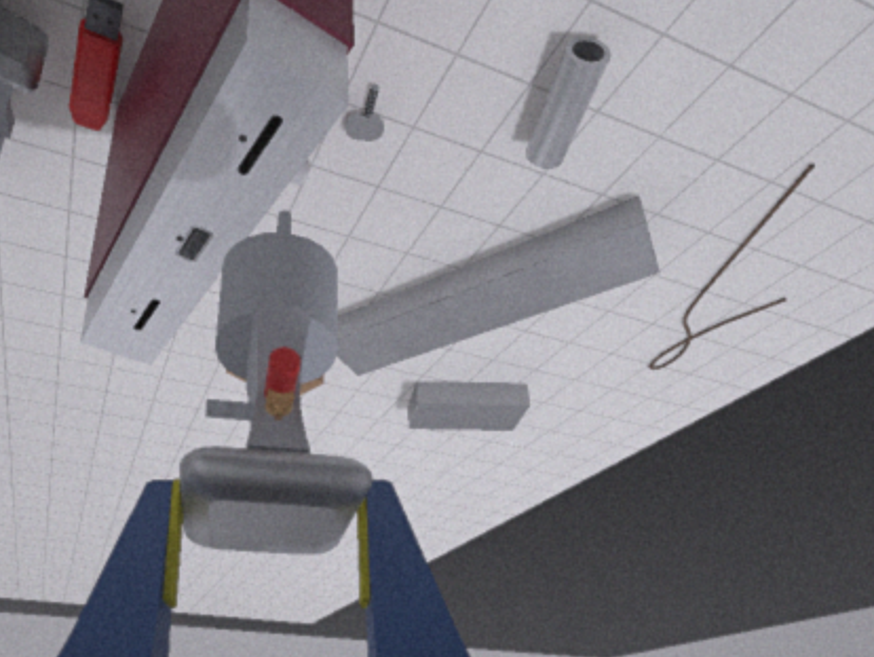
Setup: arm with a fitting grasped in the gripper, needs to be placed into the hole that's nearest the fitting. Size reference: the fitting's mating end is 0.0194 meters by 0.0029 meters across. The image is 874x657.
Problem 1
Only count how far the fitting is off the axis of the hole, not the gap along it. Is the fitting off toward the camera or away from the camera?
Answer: away from the camera
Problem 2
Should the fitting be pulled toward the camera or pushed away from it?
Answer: pulled
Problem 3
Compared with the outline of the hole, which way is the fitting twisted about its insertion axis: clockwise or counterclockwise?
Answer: It's twisted counterclockwise.
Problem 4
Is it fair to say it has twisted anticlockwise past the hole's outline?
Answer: Yes
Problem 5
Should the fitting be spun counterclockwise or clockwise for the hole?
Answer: Clockwise
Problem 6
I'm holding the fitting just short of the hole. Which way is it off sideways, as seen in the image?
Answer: Right.
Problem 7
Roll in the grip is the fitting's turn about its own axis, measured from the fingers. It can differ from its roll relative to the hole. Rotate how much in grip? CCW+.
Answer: +8°
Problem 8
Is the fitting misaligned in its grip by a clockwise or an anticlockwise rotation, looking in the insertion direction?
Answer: Clockwise
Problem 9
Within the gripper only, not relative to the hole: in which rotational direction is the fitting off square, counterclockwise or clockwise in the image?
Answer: Clockwise
